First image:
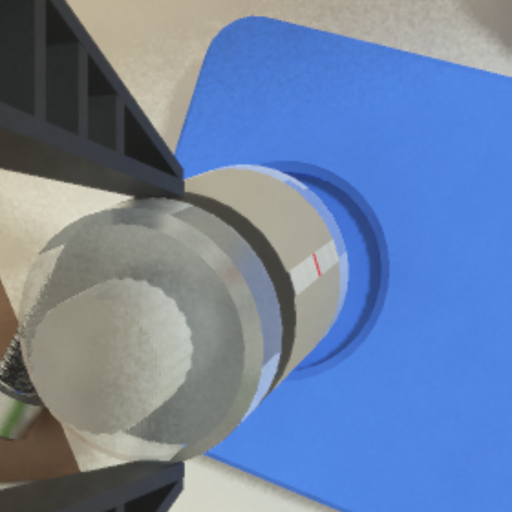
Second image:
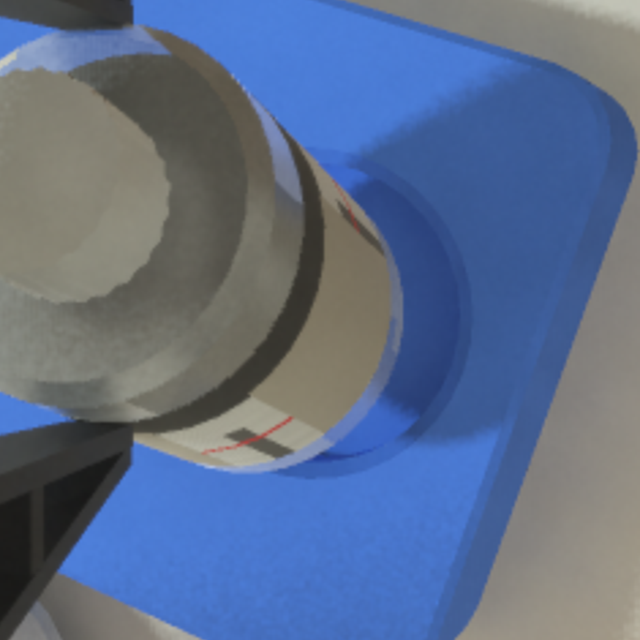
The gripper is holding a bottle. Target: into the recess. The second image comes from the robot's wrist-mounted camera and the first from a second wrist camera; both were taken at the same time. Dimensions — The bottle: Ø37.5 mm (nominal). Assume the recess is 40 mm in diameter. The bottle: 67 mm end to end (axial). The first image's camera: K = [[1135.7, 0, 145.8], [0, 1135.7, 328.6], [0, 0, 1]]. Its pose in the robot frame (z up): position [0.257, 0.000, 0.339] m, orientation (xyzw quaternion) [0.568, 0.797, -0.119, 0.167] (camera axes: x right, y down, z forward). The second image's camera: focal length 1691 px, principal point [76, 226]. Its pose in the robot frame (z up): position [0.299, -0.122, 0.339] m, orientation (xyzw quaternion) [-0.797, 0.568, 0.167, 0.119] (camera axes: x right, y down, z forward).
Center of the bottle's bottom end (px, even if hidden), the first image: [249, 266]
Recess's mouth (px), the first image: [279, 271]
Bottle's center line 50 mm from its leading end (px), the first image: [144, 333]
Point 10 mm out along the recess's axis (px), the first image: [263, 268]
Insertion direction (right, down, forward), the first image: [0.40, 0.00, 0.92]
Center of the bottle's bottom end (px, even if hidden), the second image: [254, 320]
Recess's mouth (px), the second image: [305, 312]
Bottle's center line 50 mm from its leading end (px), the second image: [97, 218]
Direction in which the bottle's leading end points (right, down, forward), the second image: [0.39, 0.24, 0.89]
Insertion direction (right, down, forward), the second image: [0.40, 0.00, 0.92]
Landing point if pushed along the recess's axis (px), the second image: [301, 312]
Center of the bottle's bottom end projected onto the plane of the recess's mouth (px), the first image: [281, 271]
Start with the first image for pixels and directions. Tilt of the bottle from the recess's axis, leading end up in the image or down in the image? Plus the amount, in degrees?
Up, 14°
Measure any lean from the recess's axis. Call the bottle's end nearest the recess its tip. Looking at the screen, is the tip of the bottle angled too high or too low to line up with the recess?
Too high
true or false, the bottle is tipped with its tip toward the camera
false
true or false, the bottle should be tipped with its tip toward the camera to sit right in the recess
true
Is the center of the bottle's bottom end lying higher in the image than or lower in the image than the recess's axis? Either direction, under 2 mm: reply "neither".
neither
